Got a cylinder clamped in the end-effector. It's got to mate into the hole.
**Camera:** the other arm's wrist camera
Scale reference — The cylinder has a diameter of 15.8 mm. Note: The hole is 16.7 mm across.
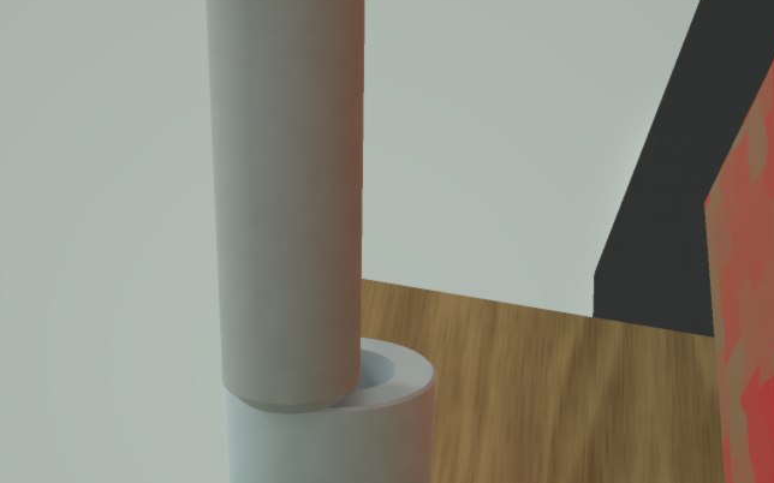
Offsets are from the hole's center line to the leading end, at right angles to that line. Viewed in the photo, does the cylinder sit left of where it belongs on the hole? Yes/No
Yes

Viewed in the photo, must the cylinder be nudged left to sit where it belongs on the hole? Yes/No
No

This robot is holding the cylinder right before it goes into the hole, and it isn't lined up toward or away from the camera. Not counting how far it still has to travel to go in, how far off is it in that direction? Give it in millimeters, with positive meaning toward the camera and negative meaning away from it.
+8.9 mm
